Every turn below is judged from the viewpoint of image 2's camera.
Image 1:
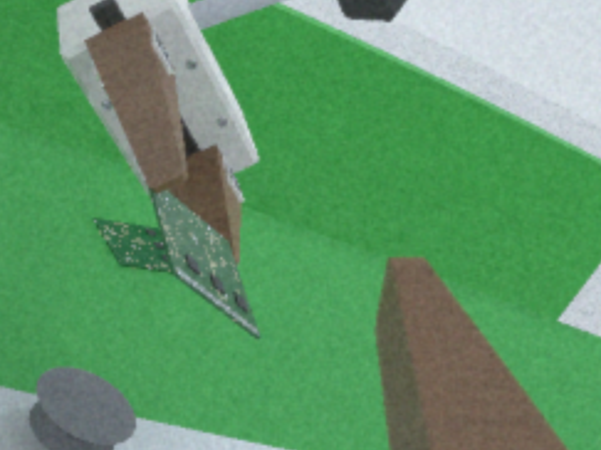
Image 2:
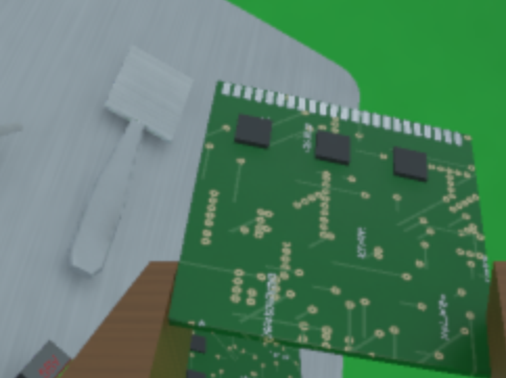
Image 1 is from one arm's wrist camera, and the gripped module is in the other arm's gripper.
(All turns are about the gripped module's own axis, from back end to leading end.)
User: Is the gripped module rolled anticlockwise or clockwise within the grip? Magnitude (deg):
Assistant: 16° clockwise

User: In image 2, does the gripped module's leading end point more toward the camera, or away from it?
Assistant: Away
